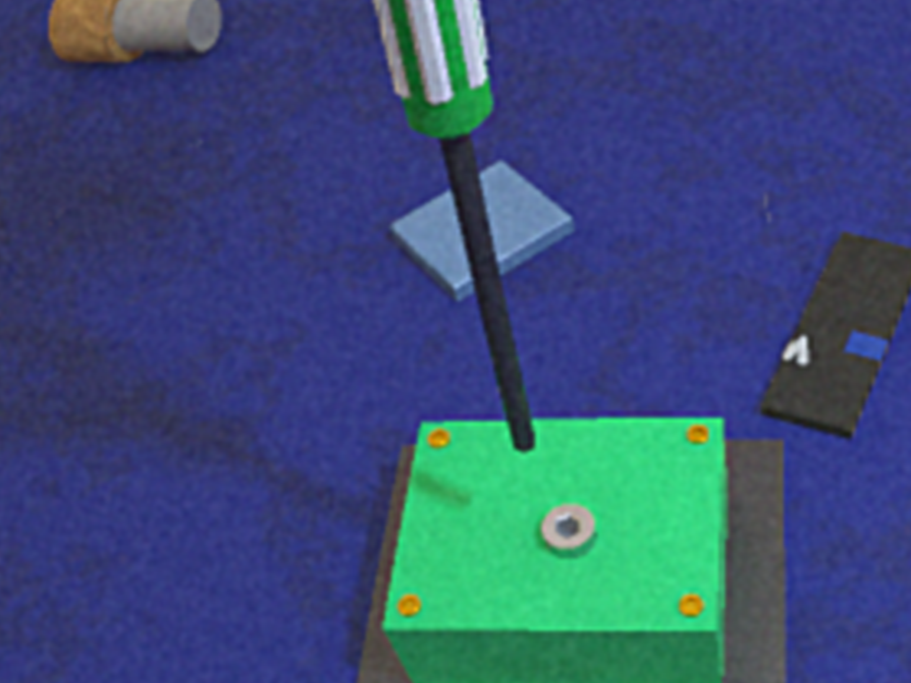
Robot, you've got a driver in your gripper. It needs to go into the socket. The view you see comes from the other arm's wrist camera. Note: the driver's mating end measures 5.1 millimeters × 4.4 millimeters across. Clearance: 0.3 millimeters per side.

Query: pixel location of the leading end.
(525, 444)
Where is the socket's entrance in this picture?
(568, 525)
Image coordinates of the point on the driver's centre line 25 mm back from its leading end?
(505, 363)
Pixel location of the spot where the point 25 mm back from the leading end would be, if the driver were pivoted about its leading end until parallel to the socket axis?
(502, 363)
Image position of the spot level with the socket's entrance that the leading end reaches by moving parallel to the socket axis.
(547, 523)
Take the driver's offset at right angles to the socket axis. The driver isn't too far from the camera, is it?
Yes, it is.
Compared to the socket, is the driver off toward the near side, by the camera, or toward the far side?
Toward the far side, 2 mm.
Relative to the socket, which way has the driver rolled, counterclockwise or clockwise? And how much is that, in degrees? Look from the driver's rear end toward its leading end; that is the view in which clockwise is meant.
Hard to tell from this view: probably between 29 deg clockwise and 11 deg counterclockwise. A closer look or another angle would help.
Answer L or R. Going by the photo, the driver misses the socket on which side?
L
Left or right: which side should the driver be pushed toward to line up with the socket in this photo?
right
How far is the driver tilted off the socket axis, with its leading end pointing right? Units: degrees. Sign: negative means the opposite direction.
-1
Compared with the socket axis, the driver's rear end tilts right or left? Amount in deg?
Right, 1 deg
